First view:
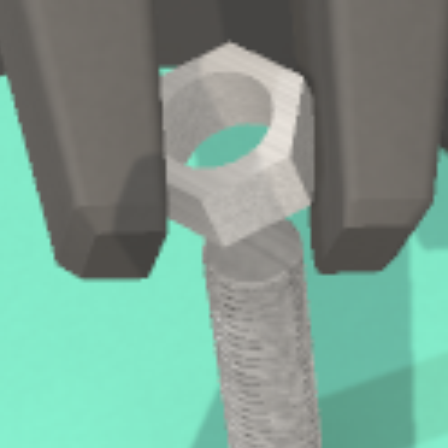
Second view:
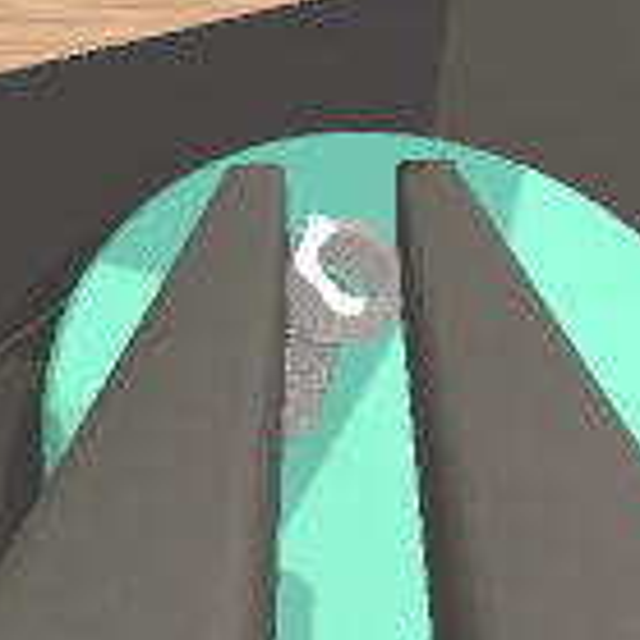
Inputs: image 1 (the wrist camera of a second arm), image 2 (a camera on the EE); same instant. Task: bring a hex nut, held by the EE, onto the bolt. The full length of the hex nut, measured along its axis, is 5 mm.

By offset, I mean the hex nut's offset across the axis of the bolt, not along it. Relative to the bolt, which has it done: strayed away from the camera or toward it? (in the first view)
away
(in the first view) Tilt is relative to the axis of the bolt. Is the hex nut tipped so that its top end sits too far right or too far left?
left
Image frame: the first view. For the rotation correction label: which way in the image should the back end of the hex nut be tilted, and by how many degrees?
Right, 11.2°
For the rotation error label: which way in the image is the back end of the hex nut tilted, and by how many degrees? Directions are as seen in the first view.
Left, 11.2°
